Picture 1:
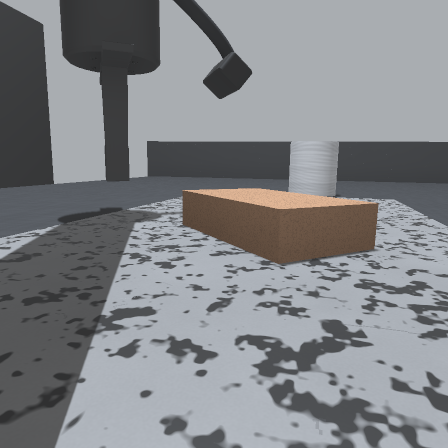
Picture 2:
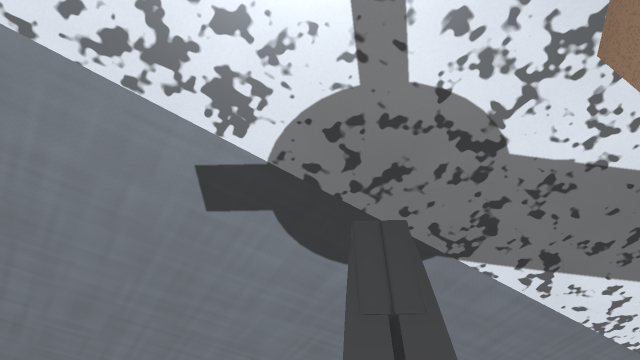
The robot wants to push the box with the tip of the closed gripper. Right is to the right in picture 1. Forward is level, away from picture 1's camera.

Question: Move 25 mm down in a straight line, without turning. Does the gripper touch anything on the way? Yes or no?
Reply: No
